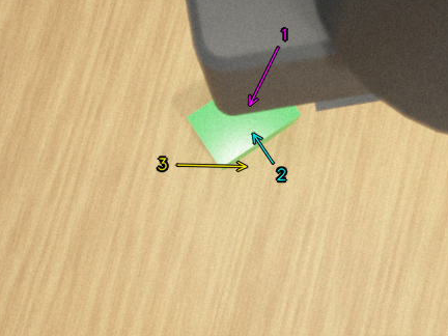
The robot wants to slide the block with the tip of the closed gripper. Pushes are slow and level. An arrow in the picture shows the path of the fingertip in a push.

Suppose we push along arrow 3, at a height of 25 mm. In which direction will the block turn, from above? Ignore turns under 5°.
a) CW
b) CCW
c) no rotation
b
